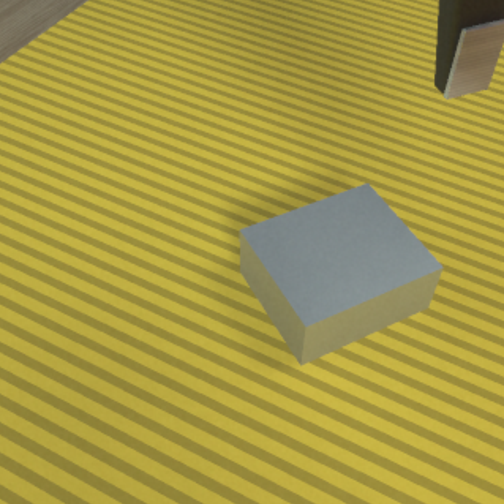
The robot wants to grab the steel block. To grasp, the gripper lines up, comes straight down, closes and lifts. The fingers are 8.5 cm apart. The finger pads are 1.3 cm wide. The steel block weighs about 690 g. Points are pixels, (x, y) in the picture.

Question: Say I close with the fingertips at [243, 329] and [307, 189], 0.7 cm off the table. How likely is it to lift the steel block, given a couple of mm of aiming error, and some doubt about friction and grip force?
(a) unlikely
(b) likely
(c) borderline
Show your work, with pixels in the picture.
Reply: Way in: clear.
The fingers overlap it by 1.9 cm from their tips.
They meet a corner or a slope.
That's too steep for friction to hold.
Answer: a
